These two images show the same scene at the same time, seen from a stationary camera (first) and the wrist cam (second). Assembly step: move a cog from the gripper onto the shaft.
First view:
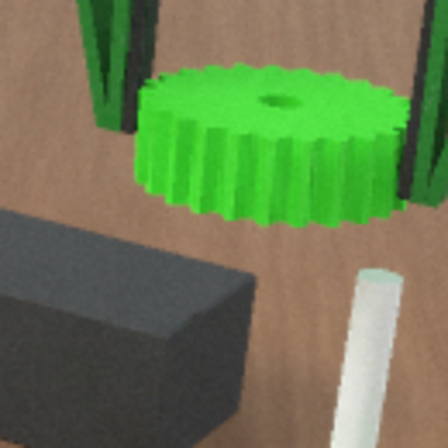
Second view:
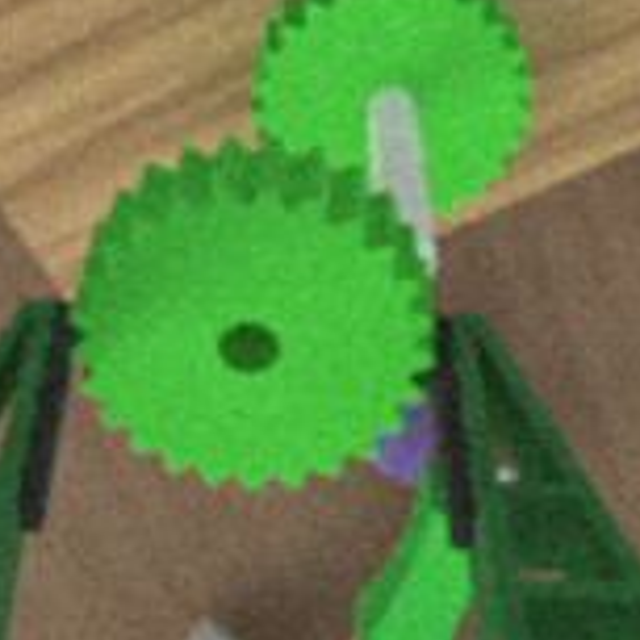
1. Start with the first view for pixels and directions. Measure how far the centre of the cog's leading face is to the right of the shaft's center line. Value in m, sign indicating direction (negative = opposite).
-0.015
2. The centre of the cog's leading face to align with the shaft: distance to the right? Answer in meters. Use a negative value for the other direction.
0.015
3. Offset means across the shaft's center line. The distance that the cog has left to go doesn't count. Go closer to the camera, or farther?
Closer.
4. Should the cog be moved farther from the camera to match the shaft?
No
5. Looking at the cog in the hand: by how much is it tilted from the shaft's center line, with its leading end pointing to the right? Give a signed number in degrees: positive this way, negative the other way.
2
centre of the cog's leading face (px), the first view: (273, 183)
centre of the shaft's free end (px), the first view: (380, 276)
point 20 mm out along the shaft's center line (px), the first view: (404, 125)
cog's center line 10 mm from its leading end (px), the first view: (280, 108)
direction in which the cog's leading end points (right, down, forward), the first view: [-0.08, 0.91, 0.42]
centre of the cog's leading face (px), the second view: (255, 289)
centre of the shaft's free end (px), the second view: (409, 263)
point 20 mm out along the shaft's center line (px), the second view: (422, 369)
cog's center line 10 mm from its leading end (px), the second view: (249, 343)
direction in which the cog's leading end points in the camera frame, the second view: [0.10, -0.54, 0.84]
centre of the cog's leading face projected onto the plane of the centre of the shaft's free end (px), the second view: (257, 248)
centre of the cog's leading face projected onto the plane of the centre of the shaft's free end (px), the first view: (264, 244)
